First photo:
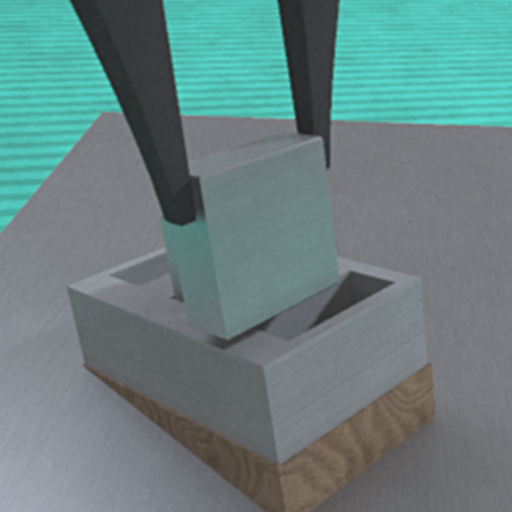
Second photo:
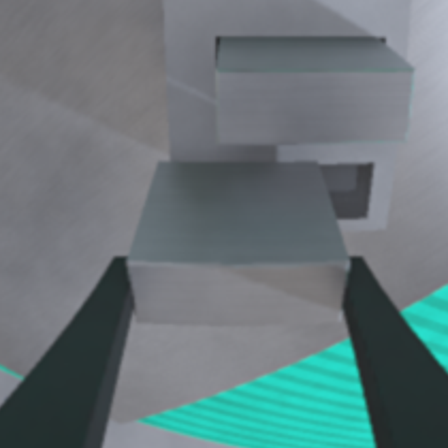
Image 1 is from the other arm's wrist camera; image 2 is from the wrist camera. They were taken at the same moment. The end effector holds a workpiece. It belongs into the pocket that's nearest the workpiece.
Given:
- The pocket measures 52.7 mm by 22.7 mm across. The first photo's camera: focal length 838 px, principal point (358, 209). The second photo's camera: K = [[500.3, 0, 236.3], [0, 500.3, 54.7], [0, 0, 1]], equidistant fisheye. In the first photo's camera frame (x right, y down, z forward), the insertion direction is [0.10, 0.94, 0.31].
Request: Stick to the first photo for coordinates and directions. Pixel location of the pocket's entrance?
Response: (322, 302)
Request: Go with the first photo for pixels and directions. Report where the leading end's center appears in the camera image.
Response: (266, 304)
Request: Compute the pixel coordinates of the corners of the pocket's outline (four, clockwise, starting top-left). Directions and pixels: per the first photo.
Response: (243, 324), (350, 270), (396, 282), (289, 341)
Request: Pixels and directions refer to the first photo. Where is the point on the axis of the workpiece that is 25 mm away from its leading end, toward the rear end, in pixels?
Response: (256, 234)
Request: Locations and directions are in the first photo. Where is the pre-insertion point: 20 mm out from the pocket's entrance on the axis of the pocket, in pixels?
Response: (315, 249)
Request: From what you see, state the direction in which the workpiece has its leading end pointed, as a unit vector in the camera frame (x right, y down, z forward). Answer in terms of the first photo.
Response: [0.10, 0.94, 0.31]
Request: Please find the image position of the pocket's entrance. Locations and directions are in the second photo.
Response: (295, 194)
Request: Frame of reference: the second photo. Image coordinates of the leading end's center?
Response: (237, 188)
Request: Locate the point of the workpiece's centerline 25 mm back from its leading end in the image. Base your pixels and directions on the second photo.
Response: (238, 232)
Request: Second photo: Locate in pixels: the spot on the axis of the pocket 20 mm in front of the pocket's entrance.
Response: (302, 226)
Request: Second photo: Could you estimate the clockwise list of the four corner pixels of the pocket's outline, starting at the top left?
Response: (217, 165), (374, 162), (367, 218), (218, 222)
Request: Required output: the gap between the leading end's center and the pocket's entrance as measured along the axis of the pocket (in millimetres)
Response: 6.1
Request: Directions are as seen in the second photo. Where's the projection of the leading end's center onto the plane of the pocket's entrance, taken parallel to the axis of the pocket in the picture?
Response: (237, 179)
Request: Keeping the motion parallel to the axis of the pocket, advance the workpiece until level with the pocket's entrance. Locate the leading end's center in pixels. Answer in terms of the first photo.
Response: (269, 320)
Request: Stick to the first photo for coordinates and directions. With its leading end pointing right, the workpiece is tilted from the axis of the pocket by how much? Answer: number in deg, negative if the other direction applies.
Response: 0
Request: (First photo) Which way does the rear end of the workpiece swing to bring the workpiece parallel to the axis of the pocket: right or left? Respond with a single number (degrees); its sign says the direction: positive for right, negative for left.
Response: 0
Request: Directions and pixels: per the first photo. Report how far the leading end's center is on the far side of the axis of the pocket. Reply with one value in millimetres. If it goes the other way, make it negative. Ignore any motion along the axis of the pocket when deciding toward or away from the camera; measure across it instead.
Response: -8.0
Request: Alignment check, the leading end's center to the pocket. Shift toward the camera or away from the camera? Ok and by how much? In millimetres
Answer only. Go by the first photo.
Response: 8.0 mm away
